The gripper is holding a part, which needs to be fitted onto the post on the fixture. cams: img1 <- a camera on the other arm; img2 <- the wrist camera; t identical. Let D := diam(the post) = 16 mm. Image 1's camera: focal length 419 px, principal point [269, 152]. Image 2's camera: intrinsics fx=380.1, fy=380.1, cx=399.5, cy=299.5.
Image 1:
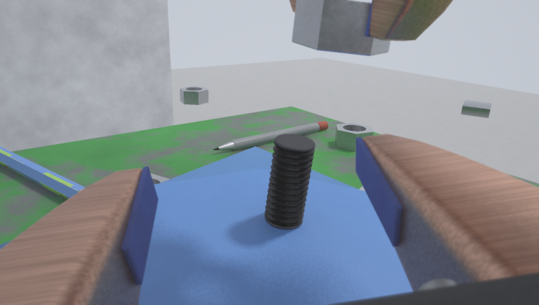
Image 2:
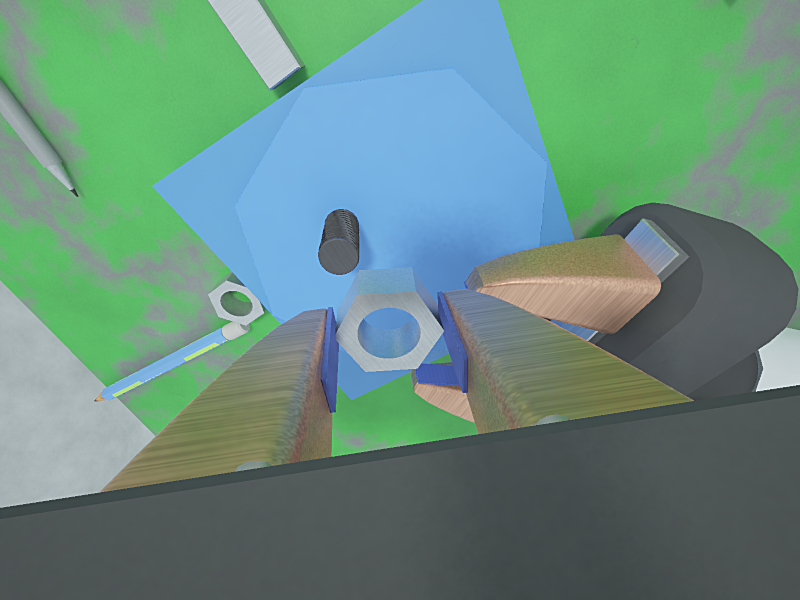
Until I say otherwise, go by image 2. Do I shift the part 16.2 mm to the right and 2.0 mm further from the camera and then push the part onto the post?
Not yet. That move goes the wrong way. Tilt the part's tail end 2 degrees to the right, pivoting on its leading end. Move the part 16.2 mm to the left and 2.0 mm further from the camera. Then push it straight on.
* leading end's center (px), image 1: [339, 47]
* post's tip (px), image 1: [295, 140]
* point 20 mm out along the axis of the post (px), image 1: [303, 88]
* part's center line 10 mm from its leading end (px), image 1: [345, 13]
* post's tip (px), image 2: [338, 257]
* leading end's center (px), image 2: [387, 306]
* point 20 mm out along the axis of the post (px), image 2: [336, 283]
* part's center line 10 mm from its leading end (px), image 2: [388, 326]
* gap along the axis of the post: 37.8 mm
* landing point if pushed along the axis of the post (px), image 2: [381, 253]
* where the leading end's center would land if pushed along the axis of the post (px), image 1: [319, 159]
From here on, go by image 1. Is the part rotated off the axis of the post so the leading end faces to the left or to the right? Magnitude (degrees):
right, 1 degree
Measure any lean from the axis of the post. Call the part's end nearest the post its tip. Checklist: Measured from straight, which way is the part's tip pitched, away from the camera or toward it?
The tip is pitched 2° toward the camera.
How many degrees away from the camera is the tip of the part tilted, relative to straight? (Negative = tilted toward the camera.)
-2°
